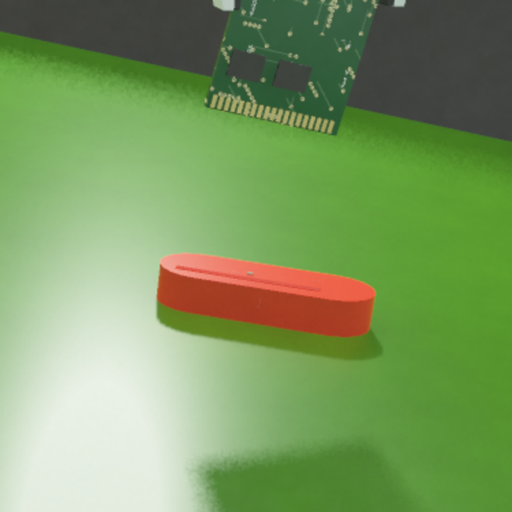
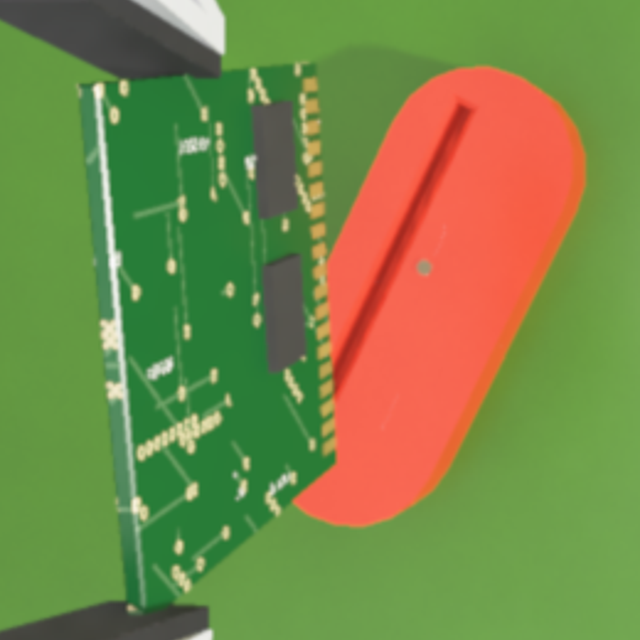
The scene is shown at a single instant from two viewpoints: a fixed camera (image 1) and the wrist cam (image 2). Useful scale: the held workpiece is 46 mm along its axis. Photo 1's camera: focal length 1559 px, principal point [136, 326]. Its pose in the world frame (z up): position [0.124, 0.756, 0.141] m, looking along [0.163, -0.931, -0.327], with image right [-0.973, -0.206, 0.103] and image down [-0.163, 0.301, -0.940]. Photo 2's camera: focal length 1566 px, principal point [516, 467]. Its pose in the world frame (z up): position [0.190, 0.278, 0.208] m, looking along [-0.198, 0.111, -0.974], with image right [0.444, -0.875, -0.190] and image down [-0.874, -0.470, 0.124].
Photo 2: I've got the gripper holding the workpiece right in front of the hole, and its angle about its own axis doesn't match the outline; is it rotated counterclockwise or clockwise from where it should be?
It's rotated 26° counterclockwise from where it should be.

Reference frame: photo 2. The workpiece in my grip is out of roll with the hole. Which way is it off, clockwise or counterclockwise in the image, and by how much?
Counterclockwise, by 26°.

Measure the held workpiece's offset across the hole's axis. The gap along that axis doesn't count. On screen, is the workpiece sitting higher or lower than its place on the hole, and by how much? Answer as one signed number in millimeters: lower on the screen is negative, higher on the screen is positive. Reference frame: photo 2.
-2.4 mm

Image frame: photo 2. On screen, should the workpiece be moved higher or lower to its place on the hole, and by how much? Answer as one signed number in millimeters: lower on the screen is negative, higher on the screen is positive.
+2.4 mm

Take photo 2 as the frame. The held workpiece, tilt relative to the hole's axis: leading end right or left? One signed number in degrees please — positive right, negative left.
2

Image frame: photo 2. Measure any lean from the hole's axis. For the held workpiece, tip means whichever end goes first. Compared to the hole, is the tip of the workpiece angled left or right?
Right.

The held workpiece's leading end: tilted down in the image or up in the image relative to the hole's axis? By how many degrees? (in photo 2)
Up, 9 deg

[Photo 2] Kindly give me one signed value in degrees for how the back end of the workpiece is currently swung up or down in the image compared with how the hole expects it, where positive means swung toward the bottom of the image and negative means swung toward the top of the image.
+9°

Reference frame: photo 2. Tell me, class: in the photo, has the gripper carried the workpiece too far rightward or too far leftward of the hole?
It has carried it too far rightward.
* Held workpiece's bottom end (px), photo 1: [270, 121]
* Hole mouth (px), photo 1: [248, 278]
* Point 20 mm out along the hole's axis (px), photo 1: [256, 211]
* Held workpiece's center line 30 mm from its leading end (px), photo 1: [301, 17]
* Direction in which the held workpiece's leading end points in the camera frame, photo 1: [-0.26, 0.92, 0.31]
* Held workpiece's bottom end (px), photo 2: [320, 270]
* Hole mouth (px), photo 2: [393, 251]
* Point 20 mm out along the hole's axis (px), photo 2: [348, 249]
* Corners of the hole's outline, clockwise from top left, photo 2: [455, 100], [471, 108], [334, 395], [319, 387]
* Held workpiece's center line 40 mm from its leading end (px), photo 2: [146, 351]
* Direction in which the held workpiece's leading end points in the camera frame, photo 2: [0.22, -0.28, 0.94]
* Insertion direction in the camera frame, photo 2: [0.19, -0.12, 0.97]
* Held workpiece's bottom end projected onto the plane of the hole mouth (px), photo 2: [429, 269]
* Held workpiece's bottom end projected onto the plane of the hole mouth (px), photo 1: [250, 273]

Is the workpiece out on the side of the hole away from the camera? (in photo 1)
Yes

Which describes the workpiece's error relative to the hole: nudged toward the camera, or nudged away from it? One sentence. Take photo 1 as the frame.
It's nudged away from the camera.
